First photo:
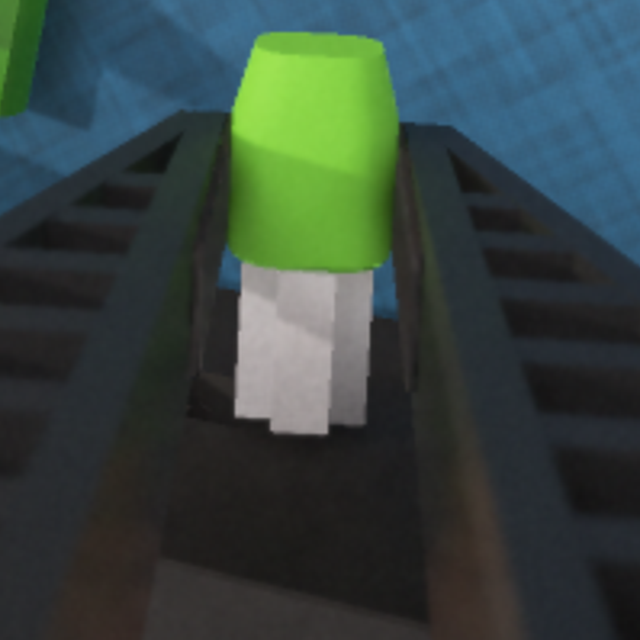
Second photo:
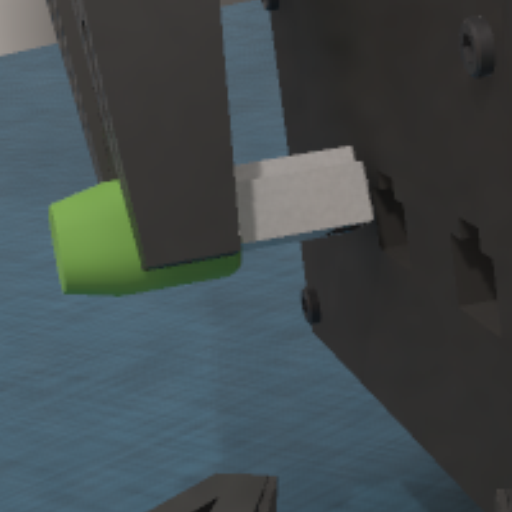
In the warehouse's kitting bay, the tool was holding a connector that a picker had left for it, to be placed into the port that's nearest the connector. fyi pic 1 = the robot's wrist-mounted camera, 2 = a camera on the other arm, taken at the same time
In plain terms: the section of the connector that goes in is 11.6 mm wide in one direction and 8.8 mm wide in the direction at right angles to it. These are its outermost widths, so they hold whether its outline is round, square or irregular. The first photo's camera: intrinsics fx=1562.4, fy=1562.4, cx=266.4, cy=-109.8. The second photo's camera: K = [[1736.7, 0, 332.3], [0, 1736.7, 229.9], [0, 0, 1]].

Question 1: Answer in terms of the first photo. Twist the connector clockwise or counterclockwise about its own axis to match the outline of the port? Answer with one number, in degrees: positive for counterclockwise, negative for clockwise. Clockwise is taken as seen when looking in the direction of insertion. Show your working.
Across its tip, its midline runs from x=236, y=402 to x=363, y=411
Matched to the port, that would run from x=240, y=394 to x=361, y=419
So it's rolled about 17° counterclockwise
=> -17
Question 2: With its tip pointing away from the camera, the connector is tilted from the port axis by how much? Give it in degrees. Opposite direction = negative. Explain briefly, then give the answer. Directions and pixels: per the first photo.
If it were straight, the connector would be seen about 65° from end-on
It's seen about 65° from end-on
Its back end leans 65 - 65 = 0°
=> 0
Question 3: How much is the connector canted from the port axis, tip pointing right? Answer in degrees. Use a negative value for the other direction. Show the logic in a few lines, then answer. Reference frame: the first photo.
Tip at x=300, y=406
30 mm back along its center line: x=317, y=86
If it were straight, that would be at x=317, y=86
The difference has a component of 0.0 px right
At about 11.25 px/mm, that's 0.0 / 11.25 = 0.0 mm
Its back end leans asin(0.0 / 30) = 0° that way
=> 0
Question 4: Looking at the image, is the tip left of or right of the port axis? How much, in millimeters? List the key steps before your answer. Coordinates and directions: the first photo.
Tip at x=300, y=406, port at x=233, y=396
Gap along the axis ≈ 1.5 mm
Pushed straight in, it lands at x=299, y=422
Its miss has a component of 66.7 px right
Scale that way ≈ 10.76 px/mm
Offset = 66.7 / 10.76 = 6.2 mm
=> Right, 6.2 mm
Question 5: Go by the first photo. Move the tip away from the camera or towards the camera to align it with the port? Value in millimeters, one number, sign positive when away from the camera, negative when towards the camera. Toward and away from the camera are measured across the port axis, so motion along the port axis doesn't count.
4.6
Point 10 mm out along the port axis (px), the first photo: x=238, y=294
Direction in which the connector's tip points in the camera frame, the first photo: [-0.05, 0.99, 0.12]
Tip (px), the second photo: x=358, y=196
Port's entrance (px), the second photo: x=391, y=227
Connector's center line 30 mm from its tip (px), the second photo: x=91, y=243
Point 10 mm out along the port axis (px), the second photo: x=301, y=243
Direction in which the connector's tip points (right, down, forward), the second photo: [0.96, -0.17, 0.21]
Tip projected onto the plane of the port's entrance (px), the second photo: x=370, y=194
